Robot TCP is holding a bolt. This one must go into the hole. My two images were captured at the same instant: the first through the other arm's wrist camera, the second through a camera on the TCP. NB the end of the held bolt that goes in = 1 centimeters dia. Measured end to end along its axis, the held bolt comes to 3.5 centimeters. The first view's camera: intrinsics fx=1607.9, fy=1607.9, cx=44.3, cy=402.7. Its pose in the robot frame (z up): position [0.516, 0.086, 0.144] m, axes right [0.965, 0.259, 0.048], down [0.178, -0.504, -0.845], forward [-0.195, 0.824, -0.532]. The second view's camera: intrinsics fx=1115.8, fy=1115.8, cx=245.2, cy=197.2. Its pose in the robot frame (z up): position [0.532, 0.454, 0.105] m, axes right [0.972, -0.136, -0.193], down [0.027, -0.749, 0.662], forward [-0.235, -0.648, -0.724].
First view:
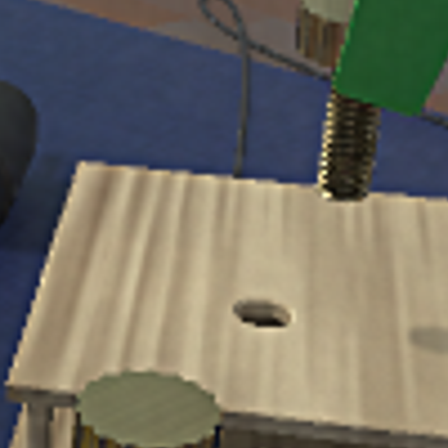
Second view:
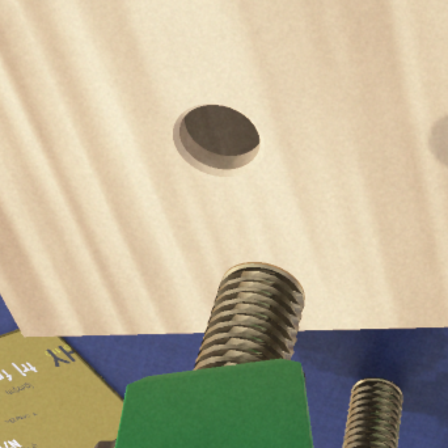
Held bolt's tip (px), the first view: (342, 192)
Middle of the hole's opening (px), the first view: (264, 312)
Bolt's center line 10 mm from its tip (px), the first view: (350, 141)
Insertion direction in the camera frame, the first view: [-0.05, 0.85, 0.53]
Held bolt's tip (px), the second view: (263, 290)
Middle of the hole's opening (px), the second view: (218, 141)
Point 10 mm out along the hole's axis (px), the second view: (201, 191)
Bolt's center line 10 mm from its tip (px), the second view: (244, 359)
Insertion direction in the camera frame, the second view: [0.19, -0.66, 0.72]
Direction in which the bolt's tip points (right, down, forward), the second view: [0.21, -0.67, 0.71]
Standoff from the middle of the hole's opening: 27 mm
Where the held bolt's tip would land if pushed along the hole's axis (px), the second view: (301, 138)
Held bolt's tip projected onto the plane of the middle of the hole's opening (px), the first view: (322, 320)
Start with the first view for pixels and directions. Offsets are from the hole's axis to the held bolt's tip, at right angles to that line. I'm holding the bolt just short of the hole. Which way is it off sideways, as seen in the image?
Right.
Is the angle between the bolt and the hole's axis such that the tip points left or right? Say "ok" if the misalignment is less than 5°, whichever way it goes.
ok
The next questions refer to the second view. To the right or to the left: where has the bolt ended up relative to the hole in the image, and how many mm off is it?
To the right, 10 mm
